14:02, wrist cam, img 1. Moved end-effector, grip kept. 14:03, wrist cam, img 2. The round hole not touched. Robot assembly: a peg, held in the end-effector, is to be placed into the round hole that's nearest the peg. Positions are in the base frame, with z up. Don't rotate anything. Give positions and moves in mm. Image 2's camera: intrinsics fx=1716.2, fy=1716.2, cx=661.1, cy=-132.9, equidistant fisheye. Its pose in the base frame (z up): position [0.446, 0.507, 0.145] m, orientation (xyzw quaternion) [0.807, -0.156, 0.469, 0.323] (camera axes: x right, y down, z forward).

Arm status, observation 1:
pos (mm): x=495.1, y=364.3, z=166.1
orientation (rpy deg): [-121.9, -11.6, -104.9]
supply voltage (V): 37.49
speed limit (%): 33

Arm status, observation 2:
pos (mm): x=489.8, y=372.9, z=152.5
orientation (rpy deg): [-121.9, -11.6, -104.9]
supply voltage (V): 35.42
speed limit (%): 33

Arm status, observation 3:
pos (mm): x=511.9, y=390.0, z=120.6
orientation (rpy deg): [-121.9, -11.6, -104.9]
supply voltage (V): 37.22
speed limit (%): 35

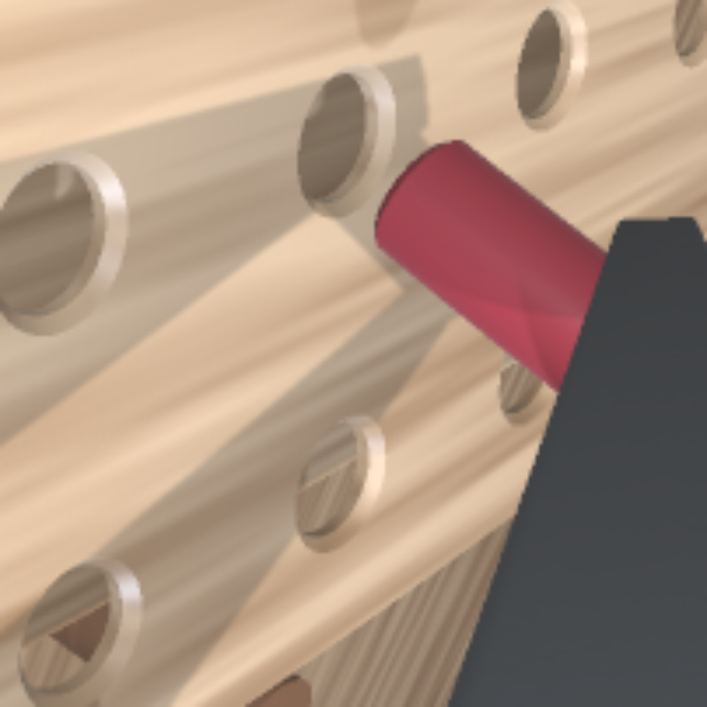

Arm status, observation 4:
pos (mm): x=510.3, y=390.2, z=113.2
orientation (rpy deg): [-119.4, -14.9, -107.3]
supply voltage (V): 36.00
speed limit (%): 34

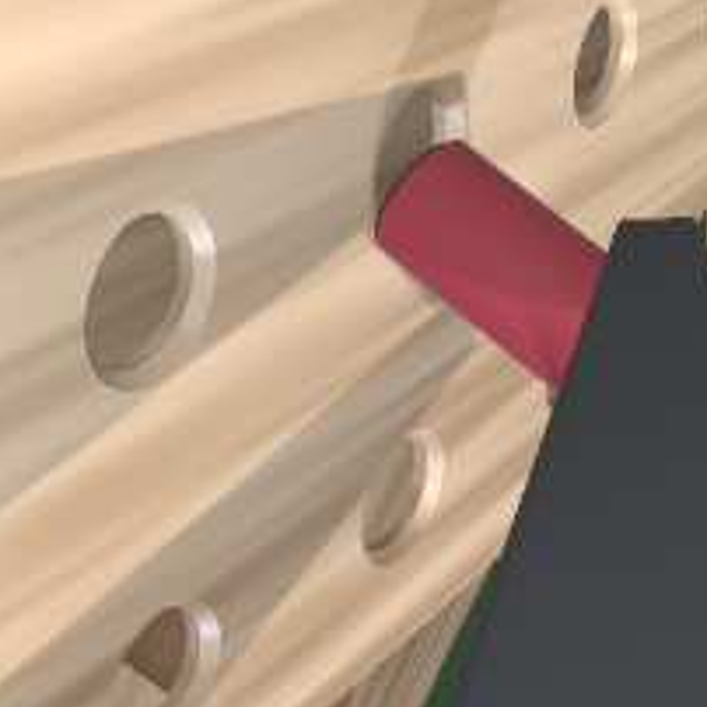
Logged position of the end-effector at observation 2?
x=489.8, y=372.9, z=152.5

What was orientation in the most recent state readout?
[-119.4, -14.9, -107.3]
